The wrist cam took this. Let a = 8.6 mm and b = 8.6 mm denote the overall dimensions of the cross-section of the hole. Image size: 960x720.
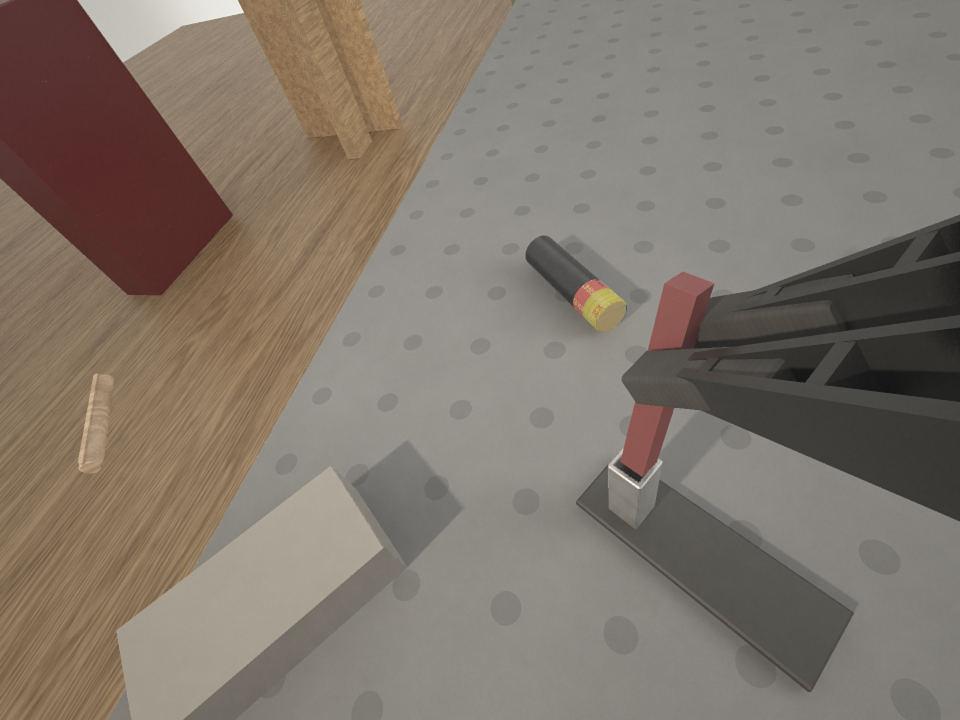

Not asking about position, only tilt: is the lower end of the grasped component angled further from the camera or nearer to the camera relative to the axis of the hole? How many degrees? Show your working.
If it were straight, the grasped component would be seen about 26° from end-on
It's seen about 41° from end-on
Its top leans 41 - 26 = 15° further from the camera, so its lower end points nearer to the camera
Answer: nearer, 15°
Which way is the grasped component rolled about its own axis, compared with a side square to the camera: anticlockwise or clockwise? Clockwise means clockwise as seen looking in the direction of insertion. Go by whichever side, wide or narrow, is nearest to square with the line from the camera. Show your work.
Across its lower end, its midline runs from (627, 455) to (649, 470)
Square to the camera, that would run from (625, 458) to (651, 466)
So it's rolled about 22° clockwise
Answer: clockwise
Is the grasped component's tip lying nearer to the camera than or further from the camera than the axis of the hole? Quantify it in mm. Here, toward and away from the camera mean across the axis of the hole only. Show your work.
Lower end at (638, 462), hole at (634, 463)
Gap along the axis ≈ 2.5 mm
Pushed straight in, it lands at (638, 466)
Its miss has a component of 2.6 px nearer to the camera
Scale that way ≈ 3.02 px/mm
Offset = 2.6 / 3.02 = 0.9 mm
Answer: nearer, 0.9 mm
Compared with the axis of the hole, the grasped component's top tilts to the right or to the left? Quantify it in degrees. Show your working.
Lower end at (638, 462)
50 mm back along its center line: (677, 324)
If it were straight, that would be at (647, 359)
The difference has a component of 28.3 px to the right
At about 4.75 px/mm, that's 28.3 / 4.75 = 6.0 mm
Its top leans asin(6.0 / 50) = 7° that way, so its lower end points to the left
Answer: right, 7°
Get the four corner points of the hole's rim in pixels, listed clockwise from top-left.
(631, 445), (655, 461), (638, 482), (614, 464)
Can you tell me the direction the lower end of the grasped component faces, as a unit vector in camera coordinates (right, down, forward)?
[0.02, 0.78, 0.62]
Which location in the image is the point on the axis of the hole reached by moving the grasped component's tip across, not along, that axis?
(635, 459)
